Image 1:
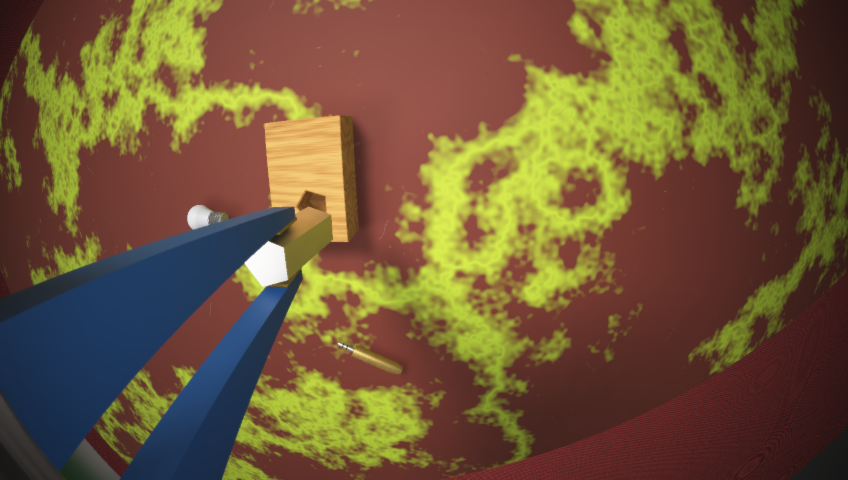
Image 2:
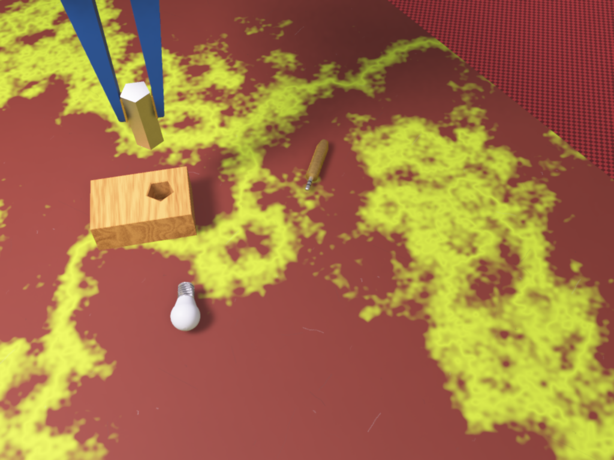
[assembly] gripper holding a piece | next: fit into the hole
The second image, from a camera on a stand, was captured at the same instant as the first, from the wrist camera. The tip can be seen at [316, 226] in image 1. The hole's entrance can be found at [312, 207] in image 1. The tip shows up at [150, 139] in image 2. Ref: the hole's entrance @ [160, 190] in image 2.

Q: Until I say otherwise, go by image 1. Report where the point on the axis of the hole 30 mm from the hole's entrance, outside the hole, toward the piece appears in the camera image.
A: [291, 221]

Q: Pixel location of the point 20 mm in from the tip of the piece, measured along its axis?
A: [298, 238]

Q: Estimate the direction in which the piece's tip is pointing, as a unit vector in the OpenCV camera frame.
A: [0.10, -0.30, 0.95]

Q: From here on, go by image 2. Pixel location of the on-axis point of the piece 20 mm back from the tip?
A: [144, 120]

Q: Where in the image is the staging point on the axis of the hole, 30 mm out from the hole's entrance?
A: [152, 163]

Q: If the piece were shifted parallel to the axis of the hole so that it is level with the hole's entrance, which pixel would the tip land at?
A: [160, 173]

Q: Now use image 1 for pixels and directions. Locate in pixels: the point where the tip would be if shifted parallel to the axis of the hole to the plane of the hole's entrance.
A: [339, 208]

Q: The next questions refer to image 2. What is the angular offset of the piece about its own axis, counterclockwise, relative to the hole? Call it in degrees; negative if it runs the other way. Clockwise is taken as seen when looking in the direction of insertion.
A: -1

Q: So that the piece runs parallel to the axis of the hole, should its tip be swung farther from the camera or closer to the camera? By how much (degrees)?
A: 2° closer

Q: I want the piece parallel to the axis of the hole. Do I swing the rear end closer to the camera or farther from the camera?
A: farther

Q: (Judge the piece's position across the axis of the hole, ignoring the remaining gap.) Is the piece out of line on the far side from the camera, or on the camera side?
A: On the far side from the camera, 16.7 mm.

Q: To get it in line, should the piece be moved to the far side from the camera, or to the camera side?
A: To the camera side, 16.7 mm.
